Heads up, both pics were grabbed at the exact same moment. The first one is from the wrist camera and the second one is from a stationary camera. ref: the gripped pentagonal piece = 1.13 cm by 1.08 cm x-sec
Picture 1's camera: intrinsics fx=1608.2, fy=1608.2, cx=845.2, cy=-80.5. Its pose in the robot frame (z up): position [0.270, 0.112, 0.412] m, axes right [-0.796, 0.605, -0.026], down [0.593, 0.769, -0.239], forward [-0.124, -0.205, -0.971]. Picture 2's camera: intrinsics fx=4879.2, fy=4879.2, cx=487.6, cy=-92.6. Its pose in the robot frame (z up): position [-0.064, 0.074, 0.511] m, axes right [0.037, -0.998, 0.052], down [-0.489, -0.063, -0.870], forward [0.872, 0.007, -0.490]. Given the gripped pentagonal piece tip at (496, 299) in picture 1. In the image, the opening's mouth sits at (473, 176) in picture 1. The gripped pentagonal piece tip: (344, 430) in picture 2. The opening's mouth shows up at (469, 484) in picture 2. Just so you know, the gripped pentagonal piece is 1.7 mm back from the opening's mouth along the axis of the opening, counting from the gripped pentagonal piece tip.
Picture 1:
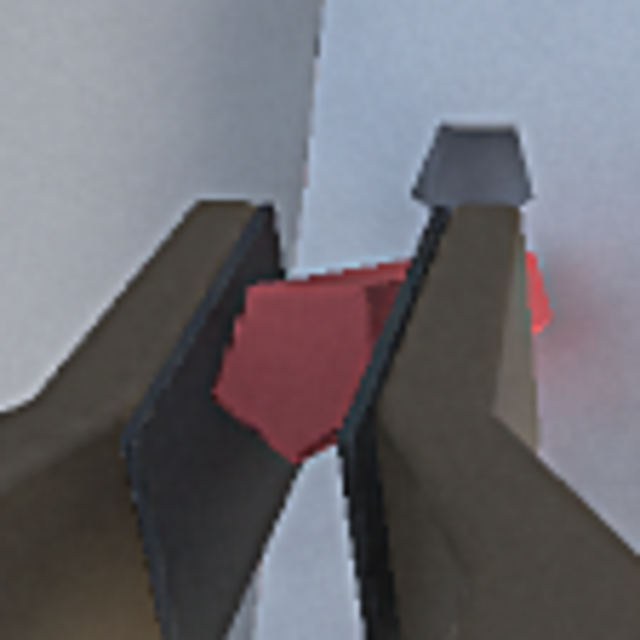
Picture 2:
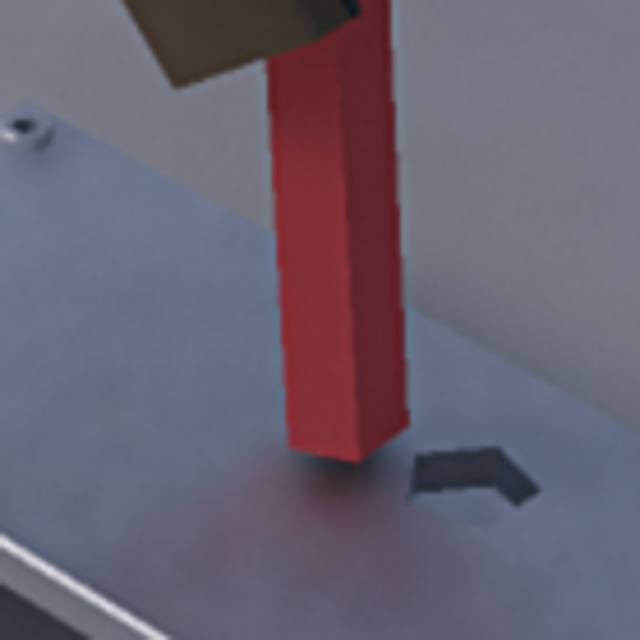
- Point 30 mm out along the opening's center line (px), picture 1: (383, 145)
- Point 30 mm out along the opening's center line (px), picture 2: (486, 205)
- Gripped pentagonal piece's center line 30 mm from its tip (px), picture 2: (329, 147)
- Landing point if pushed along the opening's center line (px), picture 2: (343, 445)
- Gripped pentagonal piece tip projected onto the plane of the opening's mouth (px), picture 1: (501, 299)
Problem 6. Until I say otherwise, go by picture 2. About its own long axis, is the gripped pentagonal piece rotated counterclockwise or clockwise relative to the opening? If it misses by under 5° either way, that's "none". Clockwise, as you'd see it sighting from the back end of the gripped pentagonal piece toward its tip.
none
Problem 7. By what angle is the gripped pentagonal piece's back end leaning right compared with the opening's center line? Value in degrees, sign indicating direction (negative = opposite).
-4.7
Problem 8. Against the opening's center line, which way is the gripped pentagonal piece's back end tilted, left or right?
Left
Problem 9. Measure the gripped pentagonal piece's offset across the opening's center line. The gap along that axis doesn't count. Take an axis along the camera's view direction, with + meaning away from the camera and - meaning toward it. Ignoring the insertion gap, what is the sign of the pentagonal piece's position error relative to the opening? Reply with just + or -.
+
